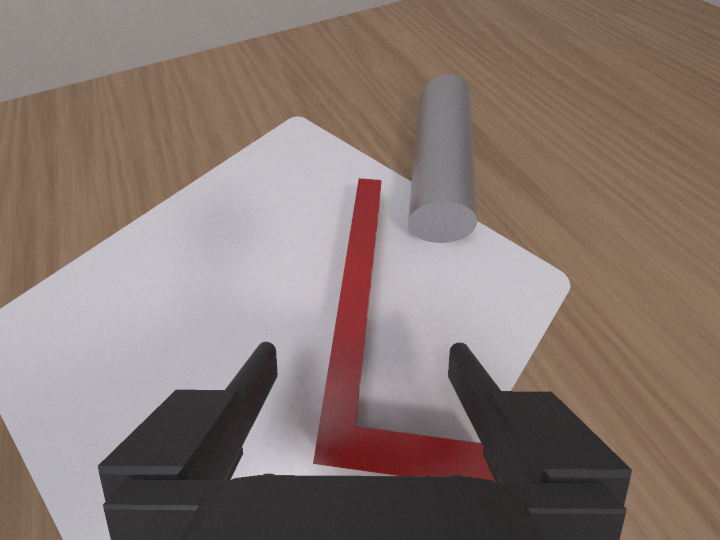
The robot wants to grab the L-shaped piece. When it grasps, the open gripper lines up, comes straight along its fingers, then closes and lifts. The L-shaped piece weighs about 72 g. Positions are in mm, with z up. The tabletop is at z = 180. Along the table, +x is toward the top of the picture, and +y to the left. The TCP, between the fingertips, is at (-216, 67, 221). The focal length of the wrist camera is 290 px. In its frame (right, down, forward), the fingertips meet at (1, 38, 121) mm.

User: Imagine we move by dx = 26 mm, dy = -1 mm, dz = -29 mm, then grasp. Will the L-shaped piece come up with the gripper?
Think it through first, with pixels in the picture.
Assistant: Open fingertips: (299, 322) and (429, 322)
Their height above the table: 12 mm
Way in: clear.
The fingers overlap it by 24 mm from their tips.
Width at the pads: 15 mm
Once gripped, the pads press on it head-on.
Weight: about 72 g
Center of mass: (369, 332)
The pads can hold that.
Answer: Yes.
